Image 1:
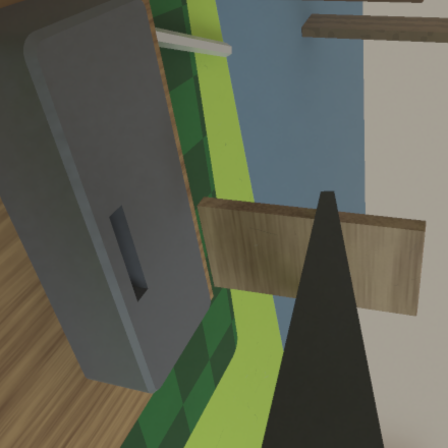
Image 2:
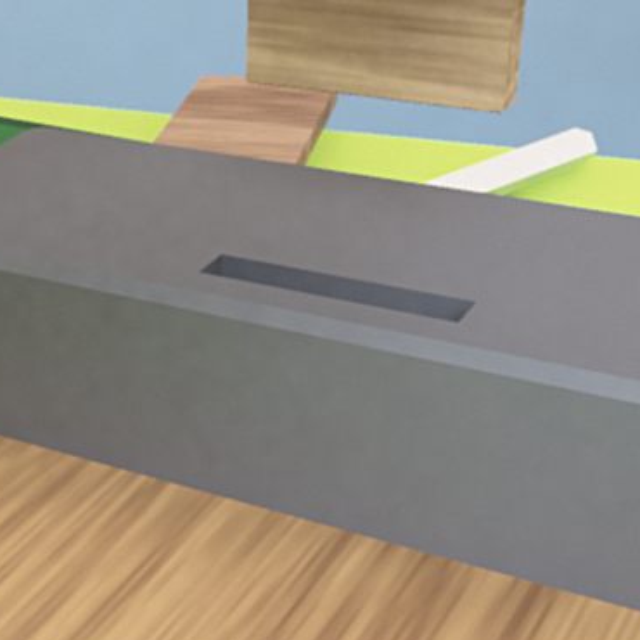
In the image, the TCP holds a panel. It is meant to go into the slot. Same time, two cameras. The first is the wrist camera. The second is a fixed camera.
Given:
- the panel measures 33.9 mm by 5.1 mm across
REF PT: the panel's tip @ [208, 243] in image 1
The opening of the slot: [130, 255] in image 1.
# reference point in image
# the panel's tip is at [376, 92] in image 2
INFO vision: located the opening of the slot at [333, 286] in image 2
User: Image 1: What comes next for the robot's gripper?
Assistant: Move the panel 7.8 mm down in the image and 8.3 mm closer to the camera. Then slide it straight in.
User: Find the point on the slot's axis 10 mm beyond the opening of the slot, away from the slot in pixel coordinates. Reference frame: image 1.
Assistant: [157, 260]
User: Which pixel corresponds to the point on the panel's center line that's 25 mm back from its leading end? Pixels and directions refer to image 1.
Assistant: [281, 252]
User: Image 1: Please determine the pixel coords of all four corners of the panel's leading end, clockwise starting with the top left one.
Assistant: [203, 196], [219, 276], [214, 286], [196, 205]
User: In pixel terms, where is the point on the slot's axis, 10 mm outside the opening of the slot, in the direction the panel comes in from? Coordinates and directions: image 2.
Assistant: [335, 214]
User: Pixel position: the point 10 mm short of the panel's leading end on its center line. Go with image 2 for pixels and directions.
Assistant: [380, 13]
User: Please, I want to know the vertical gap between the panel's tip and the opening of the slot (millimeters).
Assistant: 22.4
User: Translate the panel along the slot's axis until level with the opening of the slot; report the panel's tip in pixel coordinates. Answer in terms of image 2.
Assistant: [368, 254]
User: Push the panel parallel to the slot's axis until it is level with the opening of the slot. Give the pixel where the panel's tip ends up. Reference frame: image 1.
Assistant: [148, 234]
